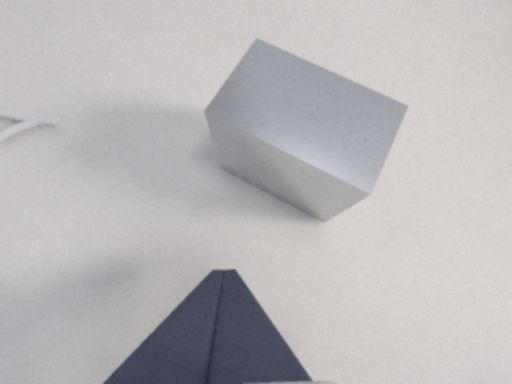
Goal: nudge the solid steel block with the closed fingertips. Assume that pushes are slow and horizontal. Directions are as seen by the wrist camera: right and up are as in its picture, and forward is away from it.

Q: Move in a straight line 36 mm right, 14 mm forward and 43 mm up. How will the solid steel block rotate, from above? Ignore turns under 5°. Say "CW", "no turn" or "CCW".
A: CCW

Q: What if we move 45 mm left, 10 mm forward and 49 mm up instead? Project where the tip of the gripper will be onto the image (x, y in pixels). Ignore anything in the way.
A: [125, 155]

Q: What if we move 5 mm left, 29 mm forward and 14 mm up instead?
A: [221, 228]
